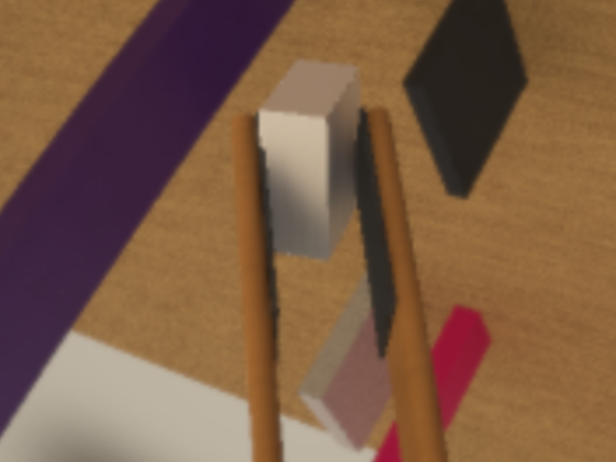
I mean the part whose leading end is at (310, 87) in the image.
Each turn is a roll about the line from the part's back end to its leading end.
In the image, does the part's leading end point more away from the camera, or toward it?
Toward
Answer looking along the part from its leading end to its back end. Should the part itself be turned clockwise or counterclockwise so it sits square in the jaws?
Counterclockwise
